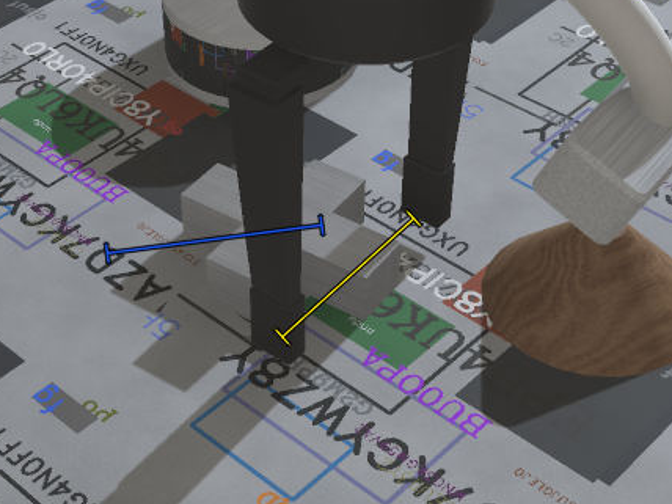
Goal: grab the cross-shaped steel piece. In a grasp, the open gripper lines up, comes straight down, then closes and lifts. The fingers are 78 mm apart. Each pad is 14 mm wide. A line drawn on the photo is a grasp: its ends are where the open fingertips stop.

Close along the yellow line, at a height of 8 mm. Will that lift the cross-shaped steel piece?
Yes
